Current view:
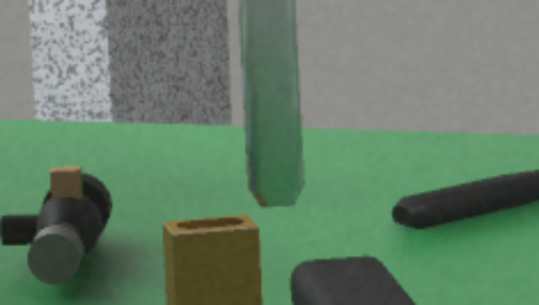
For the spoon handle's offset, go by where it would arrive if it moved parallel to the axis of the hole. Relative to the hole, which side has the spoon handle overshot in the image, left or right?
Right

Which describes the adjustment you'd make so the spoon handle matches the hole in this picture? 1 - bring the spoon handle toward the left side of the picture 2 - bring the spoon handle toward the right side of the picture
1

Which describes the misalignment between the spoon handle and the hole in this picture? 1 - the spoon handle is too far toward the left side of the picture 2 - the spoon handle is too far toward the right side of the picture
2

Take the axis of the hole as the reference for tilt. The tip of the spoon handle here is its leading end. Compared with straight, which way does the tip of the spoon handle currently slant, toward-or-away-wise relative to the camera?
Toward the camera

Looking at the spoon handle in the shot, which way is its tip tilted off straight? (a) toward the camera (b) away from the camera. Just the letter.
a

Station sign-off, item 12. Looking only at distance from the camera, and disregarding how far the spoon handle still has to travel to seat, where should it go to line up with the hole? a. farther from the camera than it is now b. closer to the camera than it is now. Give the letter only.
b
